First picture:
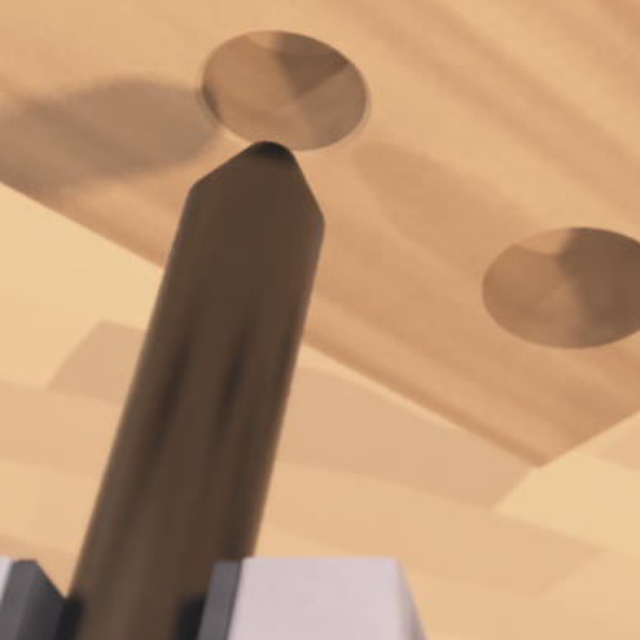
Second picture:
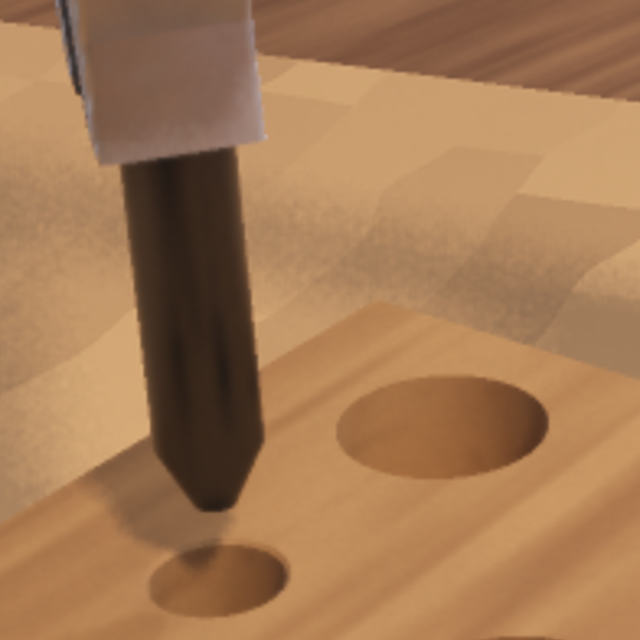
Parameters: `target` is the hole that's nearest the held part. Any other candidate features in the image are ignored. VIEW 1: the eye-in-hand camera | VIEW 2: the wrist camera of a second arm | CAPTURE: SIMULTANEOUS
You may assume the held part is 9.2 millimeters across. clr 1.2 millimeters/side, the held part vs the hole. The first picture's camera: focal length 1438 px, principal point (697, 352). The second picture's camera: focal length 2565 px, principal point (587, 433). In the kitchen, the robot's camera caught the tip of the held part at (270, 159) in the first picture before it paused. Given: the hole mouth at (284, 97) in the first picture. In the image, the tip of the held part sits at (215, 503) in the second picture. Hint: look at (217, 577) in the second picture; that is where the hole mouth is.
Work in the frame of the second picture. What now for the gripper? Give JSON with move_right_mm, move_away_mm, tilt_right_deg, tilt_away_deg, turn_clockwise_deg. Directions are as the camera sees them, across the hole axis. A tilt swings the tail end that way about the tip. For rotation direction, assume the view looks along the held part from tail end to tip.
{"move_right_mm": -0.5, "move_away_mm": -0.3, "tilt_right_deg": 0, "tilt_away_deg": -5, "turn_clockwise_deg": 0}
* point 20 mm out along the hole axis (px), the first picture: (259, 308)
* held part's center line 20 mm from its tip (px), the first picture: (211, 389)
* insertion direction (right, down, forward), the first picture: [-0.09, -0.79, 0.61]
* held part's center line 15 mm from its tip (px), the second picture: (197, 334)
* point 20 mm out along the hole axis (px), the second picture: (194, 365)
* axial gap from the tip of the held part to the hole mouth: 0.0069 m
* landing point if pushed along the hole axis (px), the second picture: (223, 574)
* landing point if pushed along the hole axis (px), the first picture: (279, 92)
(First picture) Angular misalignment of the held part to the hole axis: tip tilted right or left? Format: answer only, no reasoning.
right
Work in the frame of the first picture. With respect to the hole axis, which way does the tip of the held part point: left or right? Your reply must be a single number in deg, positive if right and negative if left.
5
